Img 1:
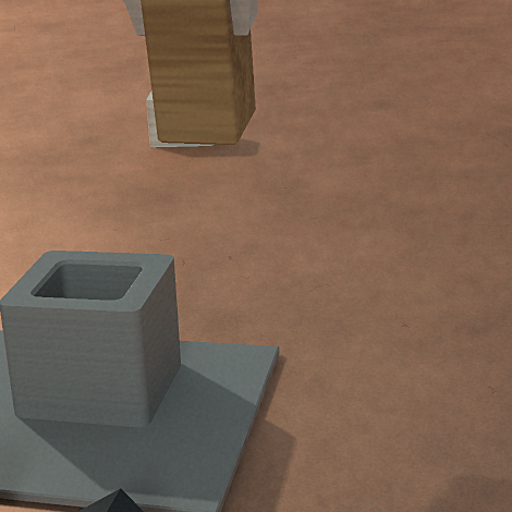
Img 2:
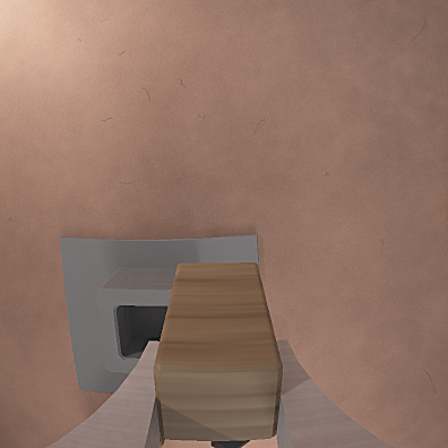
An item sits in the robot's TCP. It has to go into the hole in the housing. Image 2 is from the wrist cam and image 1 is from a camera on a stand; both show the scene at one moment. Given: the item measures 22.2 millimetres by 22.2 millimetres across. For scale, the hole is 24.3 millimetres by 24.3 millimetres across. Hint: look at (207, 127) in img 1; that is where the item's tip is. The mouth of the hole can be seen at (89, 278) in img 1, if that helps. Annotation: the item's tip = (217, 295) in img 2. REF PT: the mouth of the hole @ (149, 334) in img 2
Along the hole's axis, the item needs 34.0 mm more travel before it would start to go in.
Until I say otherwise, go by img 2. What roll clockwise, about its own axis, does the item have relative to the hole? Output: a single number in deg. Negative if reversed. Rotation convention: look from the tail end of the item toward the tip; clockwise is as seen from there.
3

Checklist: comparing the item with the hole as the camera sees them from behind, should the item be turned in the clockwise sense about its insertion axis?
No

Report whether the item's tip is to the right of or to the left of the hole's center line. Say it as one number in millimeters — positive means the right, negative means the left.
17.8

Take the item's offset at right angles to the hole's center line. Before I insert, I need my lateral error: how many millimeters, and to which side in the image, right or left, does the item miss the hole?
17.8 mm, right

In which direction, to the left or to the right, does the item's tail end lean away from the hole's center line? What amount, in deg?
right, 3 degrees

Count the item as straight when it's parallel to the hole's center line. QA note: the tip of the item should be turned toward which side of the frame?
Right

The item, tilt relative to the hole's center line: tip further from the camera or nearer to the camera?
nearer

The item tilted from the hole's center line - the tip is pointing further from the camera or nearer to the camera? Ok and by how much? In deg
nearer, 10 degrees

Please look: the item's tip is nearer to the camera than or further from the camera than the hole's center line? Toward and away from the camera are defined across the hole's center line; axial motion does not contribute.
nearer

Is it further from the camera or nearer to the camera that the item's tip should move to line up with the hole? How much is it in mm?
further, 35.7 mm
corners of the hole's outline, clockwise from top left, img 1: (61, 260), (144, 263), (118, 299), (31, 295)
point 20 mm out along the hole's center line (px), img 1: (82, 208)
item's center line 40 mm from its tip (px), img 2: (218, 385)
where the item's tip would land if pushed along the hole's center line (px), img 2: (218, 265)
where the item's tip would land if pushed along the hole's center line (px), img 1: (213, 243)
